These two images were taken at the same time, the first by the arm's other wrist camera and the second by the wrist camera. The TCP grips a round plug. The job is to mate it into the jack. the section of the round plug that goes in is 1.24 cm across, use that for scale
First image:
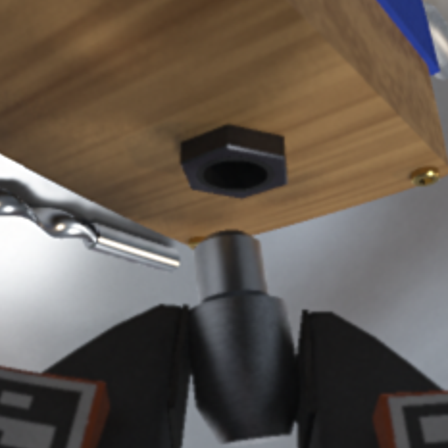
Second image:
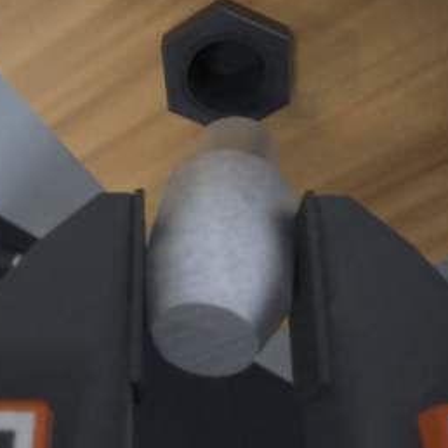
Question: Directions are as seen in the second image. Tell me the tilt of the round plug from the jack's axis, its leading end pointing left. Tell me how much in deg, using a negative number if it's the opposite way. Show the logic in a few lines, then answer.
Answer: Leading end at [239, 145]
30 mm back along its center line: [213, 291]
If it were straight, that would be at [246, 286]
The difference has a component of 33.2 px left
At about 8.82 px/mm, that's 33.2 / 8.82 = 3.8 mm
Its tail end leans asin(3.8 / 30) = 7° that way, so its leading end points right
So: -7
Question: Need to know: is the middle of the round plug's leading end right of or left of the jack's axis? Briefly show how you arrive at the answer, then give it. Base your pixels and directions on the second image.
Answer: Leading end at [239, 145], jack at [227, 76]
Gap along the axis ≈ 15.2 mm
Pushed straight in, it lands at [236, 96]
Its miss has a component of 8.6 px right
Scale that way ≈ 6.15 px/mm
Offset = 8.6 / 6.15 = 1.4 mm
So: Right
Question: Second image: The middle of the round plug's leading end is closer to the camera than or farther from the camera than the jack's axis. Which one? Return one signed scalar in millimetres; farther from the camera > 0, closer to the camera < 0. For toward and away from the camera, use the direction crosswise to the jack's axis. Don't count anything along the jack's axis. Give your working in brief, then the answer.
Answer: The second image: leading end at [239, 145], jack at [227, 76]
The first image: leading end at [226, 239], jack at [235, 175]
Let g be the gap along the axis, d the offset away from the second image's camera, and s the offset to the right in the second image
s ≈ 1.4 mm
In the second image it looks 10.2 mm out along the axis: 0.45 g + 0.89 d - 0.01 s = 10.2
In the first image it looks 11.9 mm out along the axis: 0.89 g - 0.45 d + 0.05 s = 11.9
Solving: g = 15.2 mm, d = 3.8 mm
So: 3.8
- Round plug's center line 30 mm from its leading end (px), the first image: [249, 399]
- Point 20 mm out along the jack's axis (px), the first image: [236, 270]
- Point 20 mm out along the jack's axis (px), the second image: [229, 141]
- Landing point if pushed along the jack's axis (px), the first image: [226, 167]
